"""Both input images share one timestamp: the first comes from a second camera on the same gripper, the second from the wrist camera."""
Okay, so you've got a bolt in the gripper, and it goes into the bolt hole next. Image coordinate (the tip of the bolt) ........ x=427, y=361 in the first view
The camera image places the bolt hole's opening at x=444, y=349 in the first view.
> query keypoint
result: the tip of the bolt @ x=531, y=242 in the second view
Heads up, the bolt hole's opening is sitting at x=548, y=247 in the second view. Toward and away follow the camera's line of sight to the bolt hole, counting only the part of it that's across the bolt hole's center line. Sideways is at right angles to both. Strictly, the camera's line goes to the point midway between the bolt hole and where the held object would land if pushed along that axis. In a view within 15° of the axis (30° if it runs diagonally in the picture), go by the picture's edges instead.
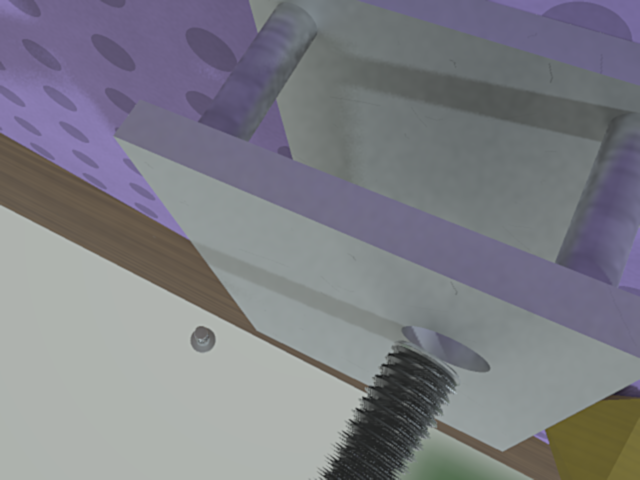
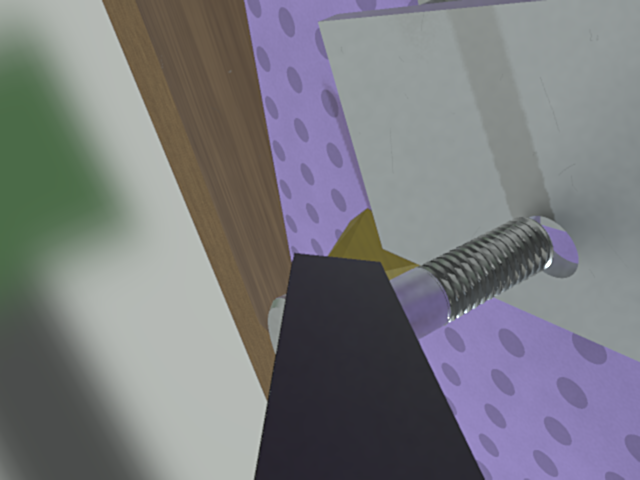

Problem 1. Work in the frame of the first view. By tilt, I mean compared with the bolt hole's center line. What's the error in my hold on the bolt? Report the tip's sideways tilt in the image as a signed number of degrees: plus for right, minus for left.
6.6°

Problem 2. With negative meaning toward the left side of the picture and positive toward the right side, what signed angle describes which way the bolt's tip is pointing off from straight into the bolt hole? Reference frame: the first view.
+6.6°

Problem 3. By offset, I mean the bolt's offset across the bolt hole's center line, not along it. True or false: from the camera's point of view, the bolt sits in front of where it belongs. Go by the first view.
False

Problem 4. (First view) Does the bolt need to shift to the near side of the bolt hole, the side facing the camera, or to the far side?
near

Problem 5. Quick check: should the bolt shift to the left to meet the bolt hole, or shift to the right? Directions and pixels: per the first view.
It should shift to the right.

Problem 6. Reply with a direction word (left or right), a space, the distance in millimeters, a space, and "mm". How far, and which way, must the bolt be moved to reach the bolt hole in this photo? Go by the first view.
right 1 mm

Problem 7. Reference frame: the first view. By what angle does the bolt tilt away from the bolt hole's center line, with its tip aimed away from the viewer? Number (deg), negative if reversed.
0.0
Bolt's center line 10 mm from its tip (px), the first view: x=376, y=447
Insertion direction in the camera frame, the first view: [0.46, -0.83, 0.33]
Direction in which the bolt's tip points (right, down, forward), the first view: [0.55, -0.78, 0.30]
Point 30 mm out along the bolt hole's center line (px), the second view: x=374, y=367
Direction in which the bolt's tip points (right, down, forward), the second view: [0.84, -0.36, 0.42]
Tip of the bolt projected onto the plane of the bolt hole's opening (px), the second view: x=538, y=237
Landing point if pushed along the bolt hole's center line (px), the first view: x=433, y=348

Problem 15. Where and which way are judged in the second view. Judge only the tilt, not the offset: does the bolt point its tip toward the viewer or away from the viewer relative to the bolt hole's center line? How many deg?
Away, 4.4 deg

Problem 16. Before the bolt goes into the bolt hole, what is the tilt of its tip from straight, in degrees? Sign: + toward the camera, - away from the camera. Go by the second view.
-4.4°
